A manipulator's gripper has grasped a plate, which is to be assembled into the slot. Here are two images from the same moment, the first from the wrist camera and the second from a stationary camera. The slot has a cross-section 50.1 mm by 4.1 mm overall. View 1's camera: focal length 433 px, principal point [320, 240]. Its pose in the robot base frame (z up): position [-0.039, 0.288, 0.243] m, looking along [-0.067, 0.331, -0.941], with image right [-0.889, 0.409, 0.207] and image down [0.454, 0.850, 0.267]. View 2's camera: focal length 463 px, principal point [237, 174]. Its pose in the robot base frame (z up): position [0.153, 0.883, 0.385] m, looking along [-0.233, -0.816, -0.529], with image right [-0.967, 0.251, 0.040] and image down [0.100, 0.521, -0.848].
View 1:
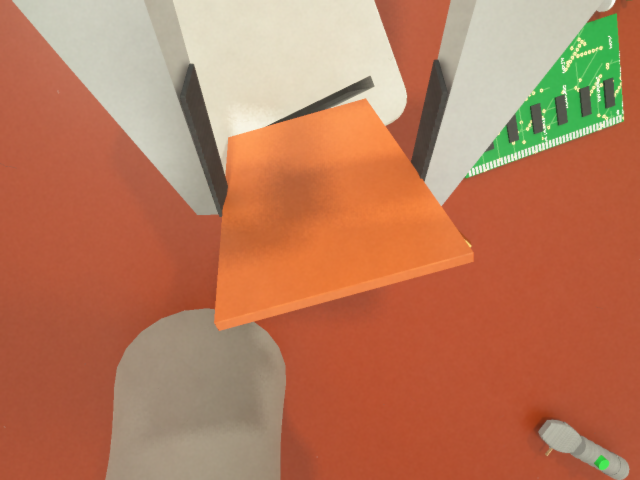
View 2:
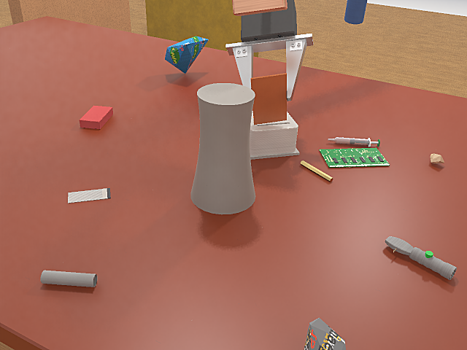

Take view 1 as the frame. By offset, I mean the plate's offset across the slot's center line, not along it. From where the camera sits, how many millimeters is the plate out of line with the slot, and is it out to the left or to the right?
4.9 mm, to the left
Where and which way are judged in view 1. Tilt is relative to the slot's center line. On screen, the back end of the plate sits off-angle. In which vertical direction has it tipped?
Down
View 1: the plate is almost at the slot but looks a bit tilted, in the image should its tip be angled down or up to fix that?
its tip should be angled down.
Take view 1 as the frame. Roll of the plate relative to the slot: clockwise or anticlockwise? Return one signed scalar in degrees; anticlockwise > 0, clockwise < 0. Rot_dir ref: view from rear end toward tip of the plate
-7.9
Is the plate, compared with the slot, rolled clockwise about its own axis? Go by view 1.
yes
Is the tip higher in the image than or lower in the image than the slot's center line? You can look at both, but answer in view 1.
lower
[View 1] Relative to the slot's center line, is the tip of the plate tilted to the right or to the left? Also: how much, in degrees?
3.2° right
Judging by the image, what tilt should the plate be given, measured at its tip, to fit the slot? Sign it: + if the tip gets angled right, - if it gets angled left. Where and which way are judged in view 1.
-3.2°
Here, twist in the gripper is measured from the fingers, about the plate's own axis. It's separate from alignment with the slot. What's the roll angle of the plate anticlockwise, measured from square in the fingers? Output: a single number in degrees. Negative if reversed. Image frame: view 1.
+12.5
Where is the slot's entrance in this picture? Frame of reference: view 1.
[309, 111]
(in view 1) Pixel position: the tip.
[297, 120]
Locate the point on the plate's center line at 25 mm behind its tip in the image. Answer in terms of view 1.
[305, 151]
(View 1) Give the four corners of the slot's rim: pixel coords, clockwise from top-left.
[242, 137], [370, 75], [374, 86], [247, 148]
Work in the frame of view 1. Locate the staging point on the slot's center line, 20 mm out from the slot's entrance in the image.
[321, 110]
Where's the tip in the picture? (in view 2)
[270, 122]
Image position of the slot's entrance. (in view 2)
[273, 124]
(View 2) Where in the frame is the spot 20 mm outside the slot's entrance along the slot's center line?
[274, 111]
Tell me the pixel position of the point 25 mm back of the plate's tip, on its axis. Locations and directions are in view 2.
[269, 109]
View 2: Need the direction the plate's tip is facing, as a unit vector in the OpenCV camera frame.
[0.08, 0.62, 0.78]
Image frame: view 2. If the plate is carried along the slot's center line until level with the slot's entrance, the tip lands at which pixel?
[269, 124]
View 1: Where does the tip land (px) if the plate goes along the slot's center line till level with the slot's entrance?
[295, 120]
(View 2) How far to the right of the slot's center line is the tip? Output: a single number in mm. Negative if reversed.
-5.1
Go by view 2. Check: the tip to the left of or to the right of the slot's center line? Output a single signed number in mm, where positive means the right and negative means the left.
-5.1
